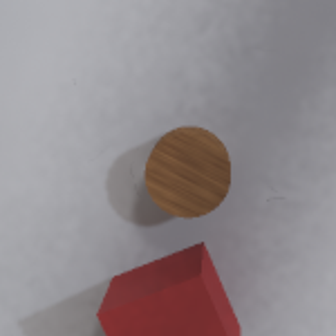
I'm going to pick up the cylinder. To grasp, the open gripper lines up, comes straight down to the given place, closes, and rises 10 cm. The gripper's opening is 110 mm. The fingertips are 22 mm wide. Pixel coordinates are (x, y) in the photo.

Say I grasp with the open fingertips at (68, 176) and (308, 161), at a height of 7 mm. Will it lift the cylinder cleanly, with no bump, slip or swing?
Yes
